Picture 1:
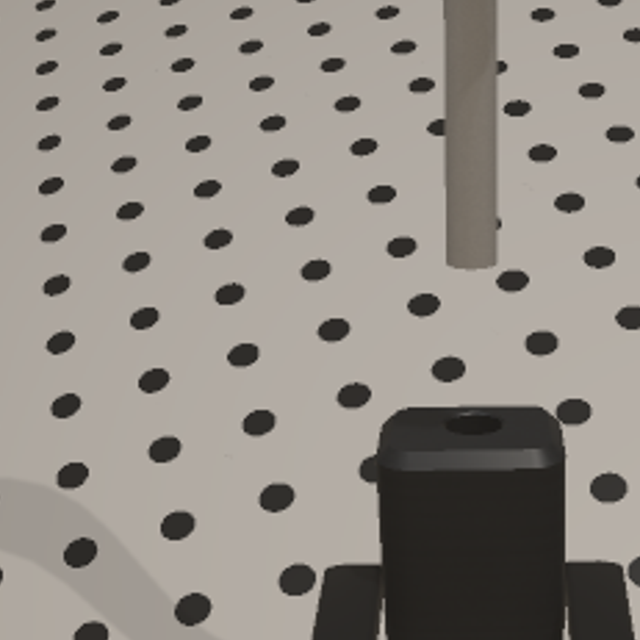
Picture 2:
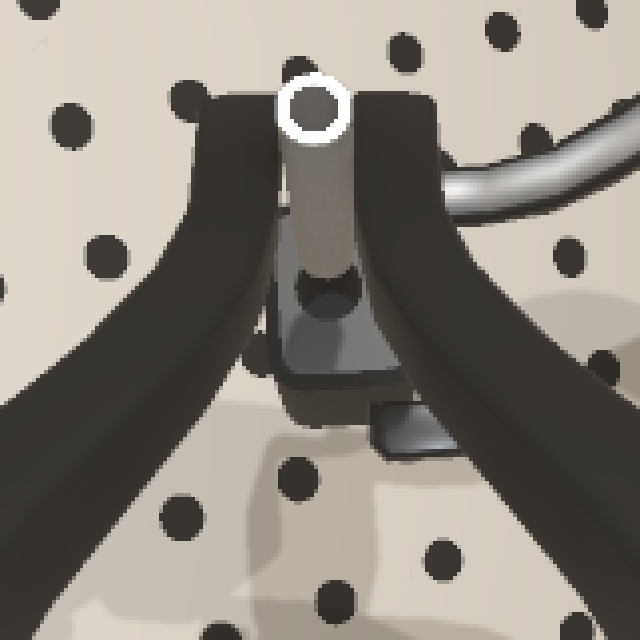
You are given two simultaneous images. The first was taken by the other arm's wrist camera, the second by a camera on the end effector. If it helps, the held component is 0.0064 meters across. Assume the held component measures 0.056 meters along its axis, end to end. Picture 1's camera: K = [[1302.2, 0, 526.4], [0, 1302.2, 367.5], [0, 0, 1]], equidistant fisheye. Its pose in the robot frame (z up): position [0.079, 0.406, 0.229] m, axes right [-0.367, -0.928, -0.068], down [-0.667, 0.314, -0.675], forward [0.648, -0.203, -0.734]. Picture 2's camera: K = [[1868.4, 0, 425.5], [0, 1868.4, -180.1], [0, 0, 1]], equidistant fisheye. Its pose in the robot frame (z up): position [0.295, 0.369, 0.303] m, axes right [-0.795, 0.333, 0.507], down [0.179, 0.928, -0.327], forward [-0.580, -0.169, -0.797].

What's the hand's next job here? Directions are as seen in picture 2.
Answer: It's lined up and straight, so guide it straight in.
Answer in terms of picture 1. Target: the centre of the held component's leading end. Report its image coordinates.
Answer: (472, 263)
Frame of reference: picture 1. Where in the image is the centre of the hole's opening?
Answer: (473, 423)
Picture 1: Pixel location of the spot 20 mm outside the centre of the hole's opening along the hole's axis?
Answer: (471, 273)
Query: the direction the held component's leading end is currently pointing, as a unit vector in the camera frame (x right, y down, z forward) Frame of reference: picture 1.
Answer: [0.00, 0.95, 0.32]
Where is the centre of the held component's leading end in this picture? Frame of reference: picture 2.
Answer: (325, 251)
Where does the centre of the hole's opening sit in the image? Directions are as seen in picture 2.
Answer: (328, 287)
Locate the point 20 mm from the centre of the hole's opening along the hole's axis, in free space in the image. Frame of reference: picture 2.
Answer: (325, 255)
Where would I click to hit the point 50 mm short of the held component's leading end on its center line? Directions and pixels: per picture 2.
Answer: (315, 128)
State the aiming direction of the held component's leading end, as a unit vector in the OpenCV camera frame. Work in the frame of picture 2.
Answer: [-0.03, 0.43, 0.90]
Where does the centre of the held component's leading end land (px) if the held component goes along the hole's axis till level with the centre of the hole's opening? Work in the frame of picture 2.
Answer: (329, 286)
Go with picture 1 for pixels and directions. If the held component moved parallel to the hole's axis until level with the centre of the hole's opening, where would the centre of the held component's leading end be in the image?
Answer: (475, 423)
